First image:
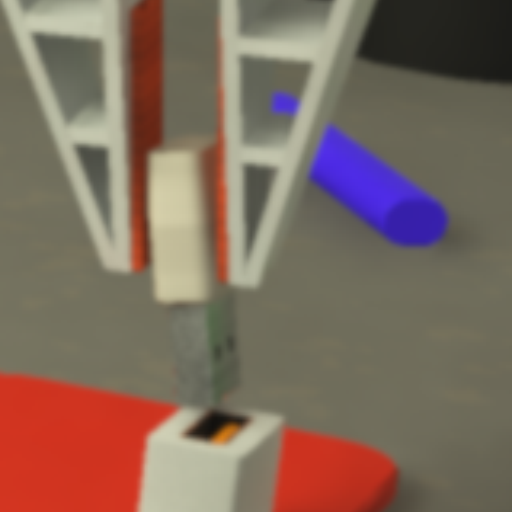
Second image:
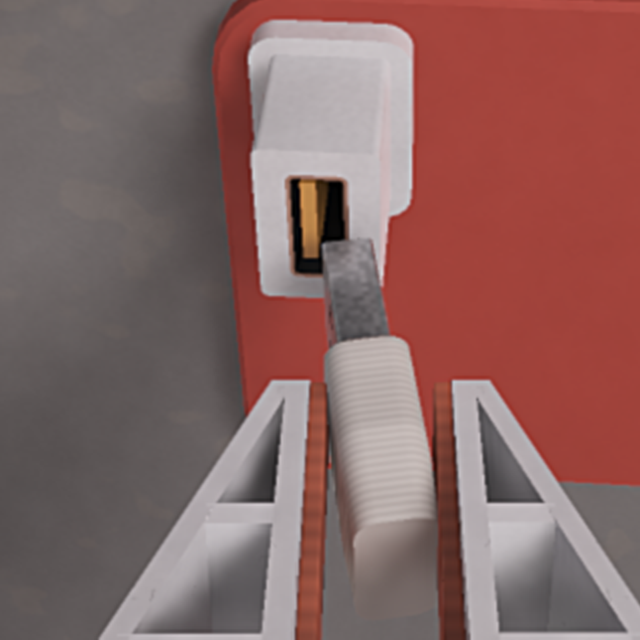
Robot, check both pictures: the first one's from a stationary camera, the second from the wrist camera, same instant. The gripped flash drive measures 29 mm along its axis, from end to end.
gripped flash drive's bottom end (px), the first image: (209, 397)
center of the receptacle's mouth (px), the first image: (217, 427)
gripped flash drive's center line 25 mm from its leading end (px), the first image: (192, 181)
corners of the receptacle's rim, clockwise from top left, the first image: (181, 436), (212, 410), (252, 418), (222, 444)
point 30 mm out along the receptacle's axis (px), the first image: (250, 170)
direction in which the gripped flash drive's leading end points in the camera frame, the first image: [0.07, 0.97, 0.23]
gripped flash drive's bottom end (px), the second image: (348, 282)
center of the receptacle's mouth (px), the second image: (318, 228)
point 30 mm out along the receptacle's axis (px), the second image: (277, 514)
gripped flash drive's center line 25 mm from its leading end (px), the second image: (388, 521)
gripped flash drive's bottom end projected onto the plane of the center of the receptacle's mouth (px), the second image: (349, 268)
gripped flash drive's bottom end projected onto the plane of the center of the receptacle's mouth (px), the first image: (207, 412)
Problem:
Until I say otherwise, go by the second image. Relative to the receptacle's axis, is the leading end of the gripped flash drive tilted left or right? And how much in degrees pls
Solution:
left, 12°
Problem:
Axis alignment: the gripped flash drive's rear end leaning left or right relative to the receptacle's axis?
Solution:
right
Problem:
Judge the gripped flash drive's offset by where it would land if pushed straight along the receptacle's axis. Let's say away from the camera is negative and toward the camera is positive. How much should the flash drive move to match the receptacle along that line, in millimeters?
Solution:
+4.8 mm
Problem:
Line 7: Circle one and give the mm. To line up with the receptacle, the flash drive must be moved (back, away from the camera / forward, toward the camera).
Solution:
Forward, toward the camera, 4.8 mm
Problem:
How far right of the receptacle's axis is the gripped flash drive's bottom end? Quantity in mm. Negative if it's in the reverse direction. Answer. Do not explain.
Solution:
+3.3
